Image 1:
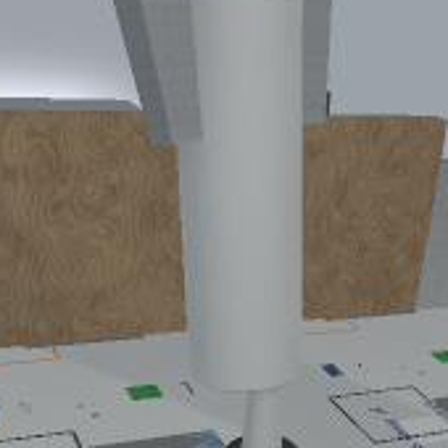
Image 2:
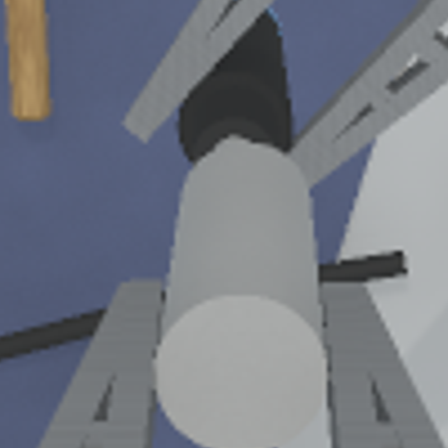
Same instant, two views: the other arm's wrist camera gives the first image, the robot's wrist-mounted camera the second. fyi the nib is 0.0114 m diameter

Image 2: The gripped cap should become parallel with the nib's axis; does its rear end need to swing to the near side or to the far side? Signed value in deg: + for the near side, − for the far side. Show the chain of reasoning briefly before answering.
If it were straight, the gripped cap would be seen about 16° from end-on
It's seen about 19° from end-on
Its rear end leans 19 - 16 = 3° to the far side, so its leading end points to the near side
=> +3
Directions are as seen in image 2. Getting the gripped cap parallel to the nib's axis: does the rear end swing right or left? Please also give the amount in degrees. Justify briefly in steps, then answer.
Leading end at (245, 203)
30 mm back along its center line: (243, 307)
If it were straight, that would be at (246, 292)
The difference has a component of 3.0 px left
At about 10.76 px/mm, that's 3.0 / 10.76 = 0.3 mm
Its rear end leans asin(0.3 / 30) = 1° that way, so its leading end points right
=> 1° right
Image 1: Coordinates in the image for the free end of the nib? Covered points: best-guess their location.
(262, 379)
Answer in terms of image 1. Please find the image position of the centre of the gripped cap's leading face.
(245, 369)
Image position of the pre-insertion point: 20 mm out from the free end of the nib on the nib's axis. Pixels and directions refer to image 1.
(264, 229)
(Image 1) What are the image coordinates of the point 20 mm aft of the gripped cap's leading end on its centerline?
(241, 217)
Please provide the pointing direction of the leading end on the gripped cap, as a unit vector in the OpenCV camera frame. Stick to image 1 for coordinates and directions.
[0.01, 0.91, 0.42]
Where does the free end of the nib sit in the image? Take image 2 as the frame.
(234, 184)
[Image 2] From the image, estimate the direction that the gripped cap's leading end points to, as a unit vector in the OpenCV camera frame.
[0.02, -0.26, 0.97]
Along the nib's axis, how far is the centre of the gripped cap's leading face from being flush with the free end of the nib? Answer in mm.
1.0 mm
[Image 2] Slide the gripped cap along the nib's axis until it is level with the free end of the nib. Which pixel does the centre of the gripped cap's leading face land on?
(245, 200)
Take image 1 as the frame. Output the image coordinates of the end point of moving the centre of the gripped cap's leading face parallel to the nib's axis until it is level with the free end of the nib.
(245, 377)
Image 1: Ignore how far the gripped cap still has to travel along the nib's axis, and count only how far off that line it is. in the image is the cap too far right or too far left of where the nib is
too far left
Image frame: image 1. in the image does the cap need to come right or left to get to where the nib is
right
